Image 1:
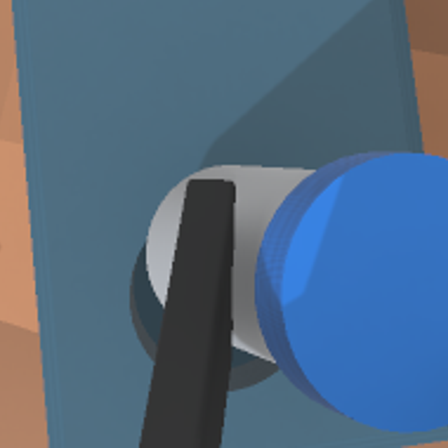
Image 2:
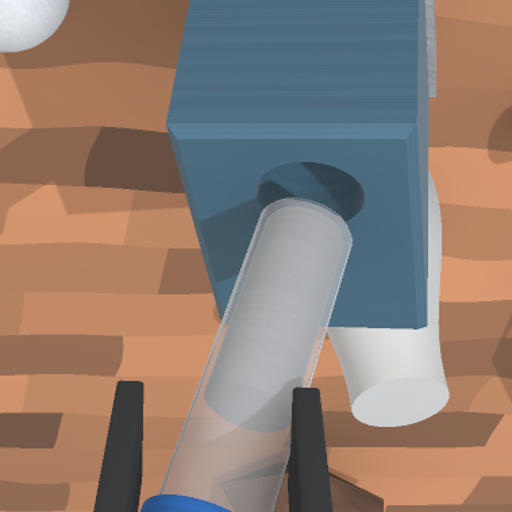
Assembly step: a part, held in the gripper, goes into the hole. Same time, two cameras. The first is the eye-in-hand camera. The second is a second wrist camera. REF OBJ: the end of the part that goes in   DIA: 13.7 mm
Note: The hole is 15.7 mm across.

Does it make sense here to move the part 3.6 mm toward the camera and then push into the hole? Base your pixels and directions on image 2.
Not yet. Tilt the part's rear end 11° right, pivoting on its tip. Then make that move, and guide it straight in.
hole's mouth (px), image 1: (222, 293)
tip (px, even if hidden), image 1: (224, 249)
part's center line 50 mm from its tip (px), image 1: (394, 286)
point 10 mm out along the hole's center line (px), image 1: (225, 299)
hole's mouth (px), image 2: (309, 195)
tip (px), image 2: (307, 225)
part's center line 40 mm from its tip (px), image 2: (222, 482)
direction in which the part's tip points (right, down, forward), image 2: [0.30, -0.68, 0.67]
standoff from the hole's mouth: 2.6 mm
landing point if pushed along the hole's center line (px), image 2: (308, 210)
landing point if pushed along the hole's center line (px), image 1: (223, 248)
